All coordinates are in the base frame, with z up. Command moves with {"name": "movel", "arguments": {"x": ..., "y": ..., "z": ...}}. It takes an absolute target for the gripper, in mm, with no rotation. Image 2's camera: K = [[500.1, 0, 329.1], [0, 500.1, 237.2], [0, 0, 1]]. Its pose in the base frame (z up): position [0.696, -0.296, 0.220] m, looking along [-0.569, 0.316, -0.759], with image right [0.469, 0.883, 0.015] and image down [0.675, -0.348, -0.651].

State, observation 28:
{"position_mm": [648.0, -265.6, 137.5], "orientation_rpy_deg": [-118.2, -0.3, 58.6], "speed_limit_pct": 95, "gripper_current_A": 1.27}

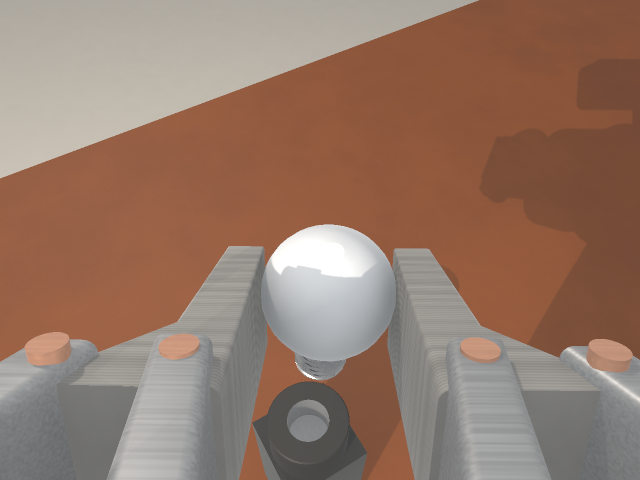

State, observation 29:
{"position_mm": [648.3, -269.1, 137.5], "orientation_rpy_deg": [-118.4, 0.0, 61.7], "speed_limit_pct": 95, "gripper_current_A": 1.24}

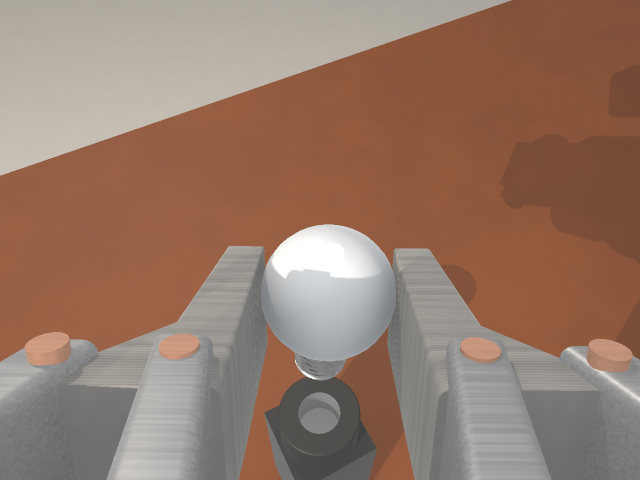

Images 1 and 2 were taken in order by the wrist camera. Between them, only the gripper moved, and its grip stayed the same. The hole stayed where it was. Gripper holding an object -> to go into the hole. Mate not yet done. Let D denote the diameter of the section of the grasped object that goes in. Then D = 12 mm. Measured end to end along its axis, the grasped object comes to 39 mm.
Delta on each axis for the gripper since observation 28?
[0.3, -3.5, 0.0]
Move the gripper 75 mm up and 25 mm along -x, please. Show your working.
Now at [648.3, -269.1, 137.5]
Move by [-25.0, 0.0, 75.0]
x: 648.3 - 25.0 = 623.3
y: -269.1 + 0.0 = -269.1
z: 137.5 + 75.0 = 212.5
=> {"name": "movel", "arguments": {"x": 623.3, "y": -269.1, "z": 212.5}}
